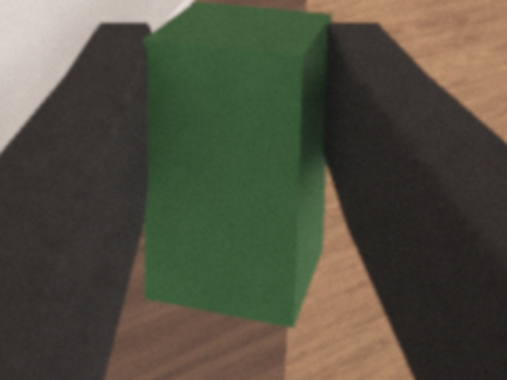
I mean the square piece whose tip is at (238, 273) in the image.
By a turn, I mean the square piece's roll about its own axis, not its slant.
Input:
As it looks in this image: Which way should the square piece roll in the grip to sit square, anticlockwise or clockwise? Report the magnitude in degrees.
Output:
Anticlockwise, 18 deg

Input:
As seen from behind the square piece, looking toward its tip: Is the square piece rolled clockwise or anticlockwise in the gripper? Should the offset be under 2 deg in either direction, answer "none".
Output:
Clockwise

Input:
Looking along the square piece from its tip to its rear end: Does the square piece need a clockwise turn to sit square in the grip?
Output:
Yes
